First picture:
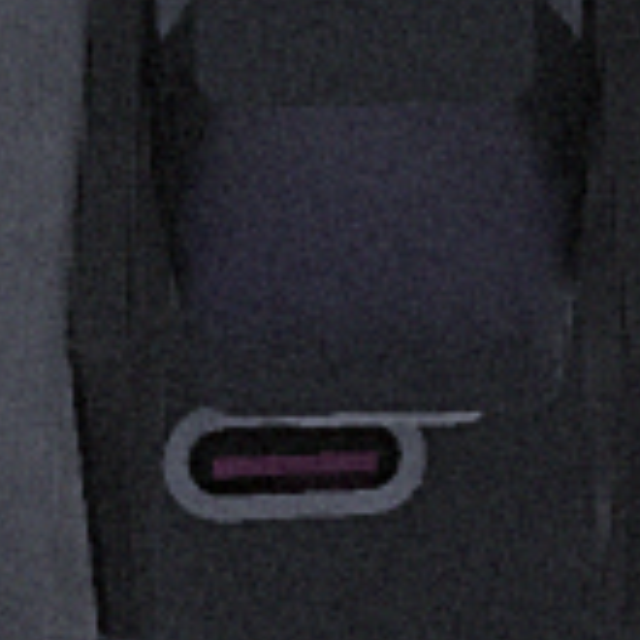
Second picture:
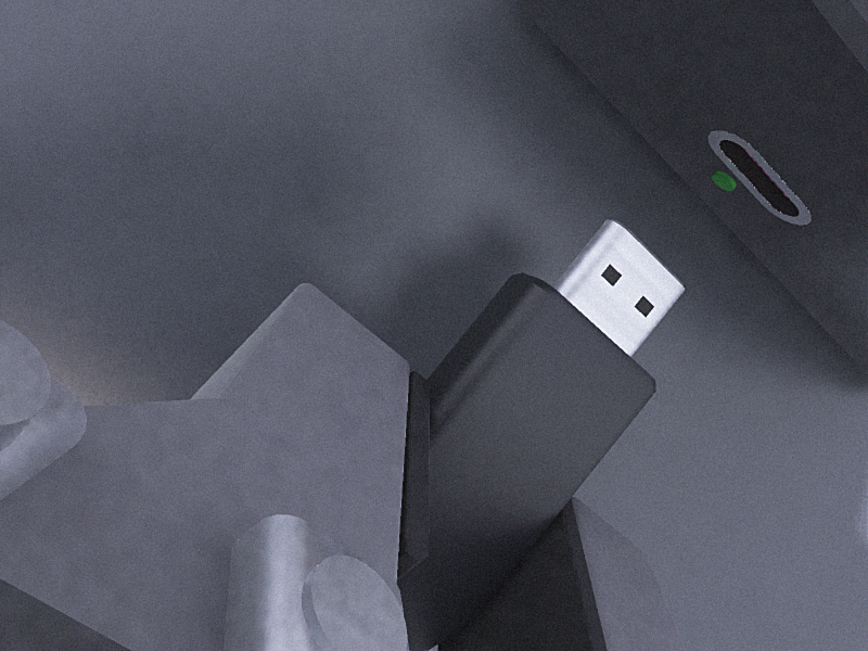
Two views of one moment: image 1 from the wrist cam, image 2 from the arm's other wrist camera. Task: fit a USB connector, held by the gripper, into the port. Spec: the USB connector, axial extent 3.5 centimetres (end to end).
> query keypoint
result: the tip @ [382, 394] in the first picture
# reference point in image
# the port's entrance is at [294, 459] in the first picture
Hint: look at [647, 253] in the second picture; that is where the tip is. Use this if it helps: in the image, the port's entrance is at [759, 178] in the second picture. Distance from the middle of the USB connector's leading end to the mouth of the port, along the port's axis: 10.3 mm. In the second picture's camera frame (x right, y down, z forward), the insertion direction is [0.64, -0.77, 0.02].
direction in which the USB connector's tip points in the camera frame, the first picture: [0.02, 0.43, 0.90]
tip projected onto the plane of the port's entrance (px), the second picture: [736, 145]
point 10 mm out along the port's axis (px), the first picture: [287, 384]
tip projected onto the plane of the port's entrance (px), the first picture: [383, 471]

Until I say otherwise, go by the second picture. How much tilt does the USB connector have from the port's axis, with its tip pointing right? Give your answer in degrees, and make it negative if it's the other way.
-1

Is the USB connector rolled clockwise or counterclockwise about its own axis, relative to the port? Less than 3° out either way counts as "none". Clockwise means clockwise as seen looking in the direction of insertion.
none
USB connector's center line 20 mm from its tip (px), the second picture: [476, 465]
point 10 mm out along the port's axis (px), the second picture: [676, 279]

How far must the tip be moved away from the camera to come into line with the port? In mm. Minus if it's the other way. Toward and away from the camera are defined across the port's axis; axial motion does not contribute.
2.3

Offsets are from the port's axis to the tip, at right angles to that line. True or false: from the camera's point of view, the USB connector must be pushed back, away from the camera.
True
